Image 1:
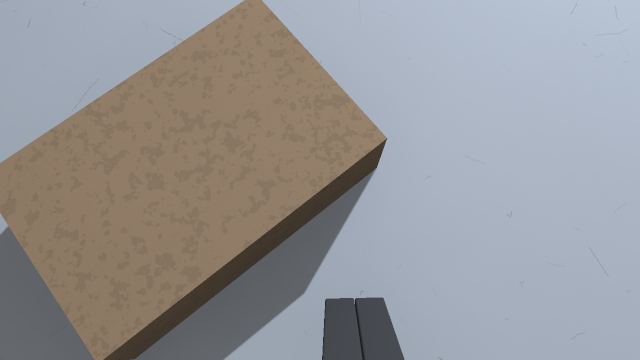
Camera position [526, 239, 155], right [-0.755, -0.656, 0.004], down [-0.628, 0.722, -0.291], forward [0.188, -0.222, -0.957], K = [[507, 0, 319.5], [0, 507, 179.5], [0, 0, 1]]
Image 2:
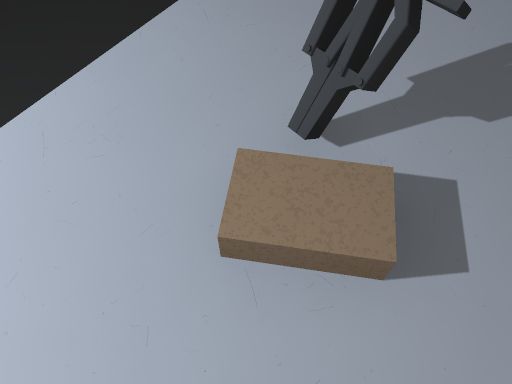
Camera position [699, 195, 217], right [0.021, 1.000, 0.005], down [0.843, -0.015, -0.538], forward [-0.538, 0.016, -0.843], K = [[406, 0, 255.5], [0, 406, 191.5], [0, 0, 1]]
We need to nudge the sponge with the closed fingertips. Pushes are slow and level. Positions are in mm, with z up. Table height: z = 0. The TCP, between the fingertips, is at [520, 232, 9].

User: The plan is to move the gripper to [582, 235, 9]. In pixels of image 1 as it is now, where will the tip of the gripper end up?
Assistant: [186, 195]

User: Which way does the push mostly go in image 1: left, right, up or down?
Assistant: left

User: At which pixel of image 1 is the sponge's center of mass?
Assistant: [196, 172]

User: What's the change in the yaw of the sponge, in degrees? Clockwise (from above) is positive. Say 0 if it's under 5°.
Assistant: 16
